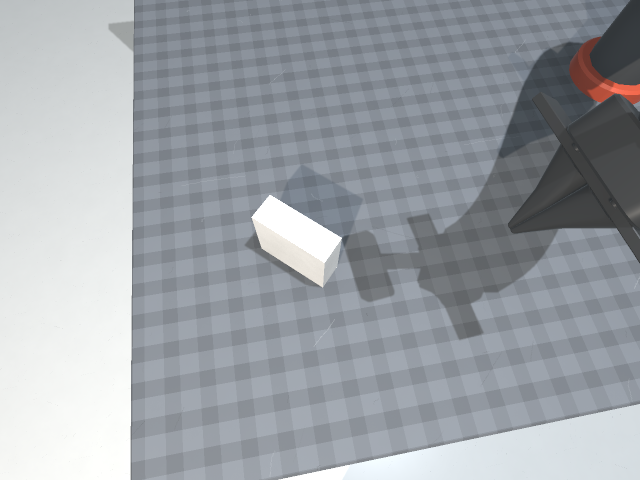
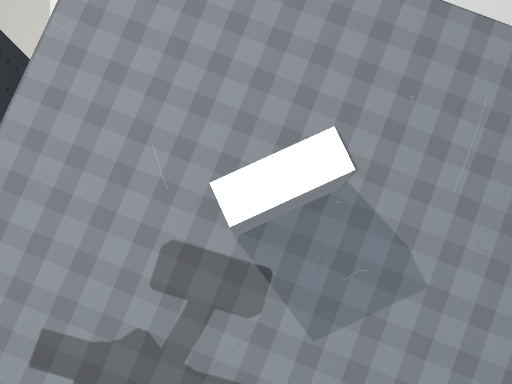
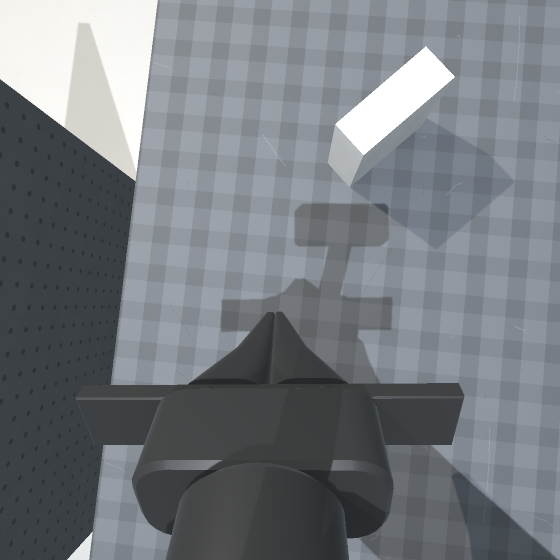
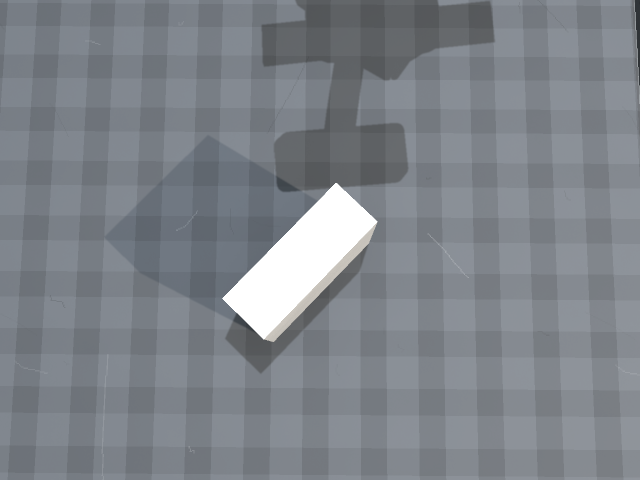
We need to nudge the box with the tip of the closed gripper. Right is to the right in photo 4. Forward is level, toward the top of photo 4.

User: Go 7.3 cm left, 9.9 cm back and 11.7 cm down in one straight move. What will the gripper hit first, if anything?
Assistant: Nothing
